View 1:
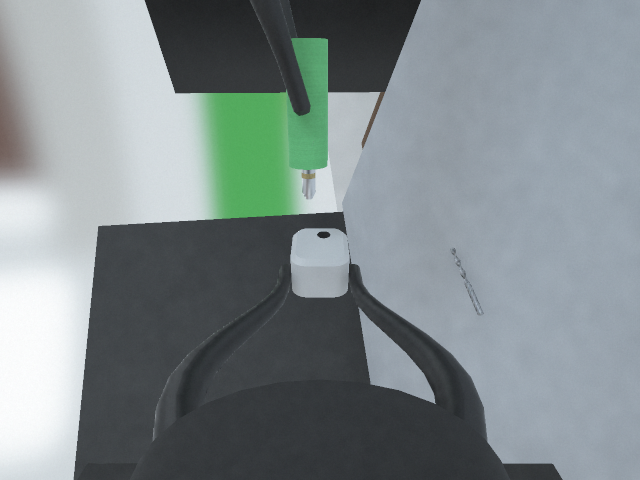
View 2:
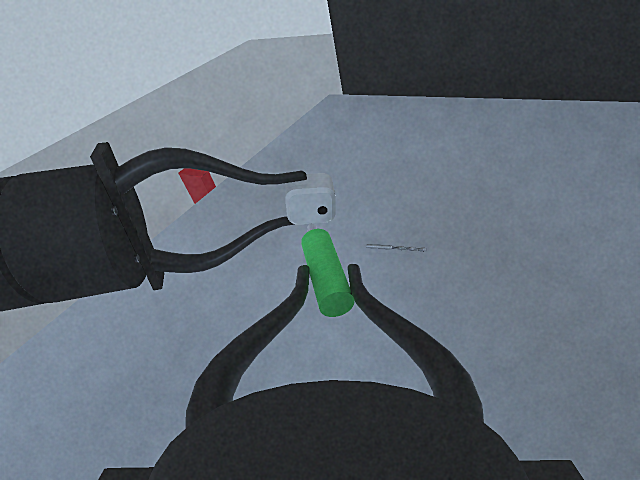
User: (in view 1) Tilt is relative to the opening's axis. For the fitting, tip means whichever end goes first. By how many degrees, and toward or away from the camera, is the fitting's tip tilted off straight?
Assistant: 8 degrees, toward the camera.
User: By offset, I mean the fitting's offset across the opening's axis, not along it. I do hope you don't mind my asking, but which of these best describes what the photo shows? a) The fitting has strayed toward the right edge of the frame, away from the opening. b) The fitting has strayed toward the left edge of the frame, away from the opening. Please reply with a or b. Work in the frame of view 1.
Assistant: b
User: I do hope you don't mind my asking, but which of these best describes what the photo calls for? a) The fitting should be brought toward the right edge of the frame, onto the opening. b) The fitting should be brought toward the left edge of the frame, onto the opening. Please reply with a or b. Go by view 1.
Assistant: a
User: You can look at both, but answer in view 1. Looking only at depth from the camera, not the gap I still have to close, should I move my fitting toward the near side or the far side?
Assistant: Toward the far side.
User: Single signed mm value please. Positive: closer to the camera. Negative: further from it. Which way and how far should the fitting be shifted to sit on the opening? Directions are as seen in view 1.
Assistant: -7.7
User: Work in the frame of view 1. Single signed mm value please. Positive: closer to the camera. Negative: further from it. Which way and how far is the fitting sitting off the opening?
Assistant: 7.7
